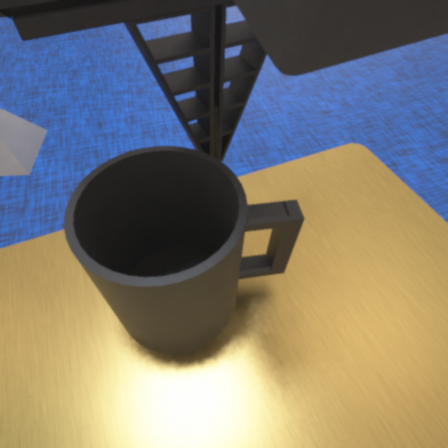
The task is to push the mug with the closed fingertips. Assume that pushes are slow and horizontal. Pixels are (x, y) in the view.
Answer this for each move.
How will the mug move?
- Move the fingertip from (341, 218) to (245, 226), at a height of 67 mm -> It slides along with almost no turn.
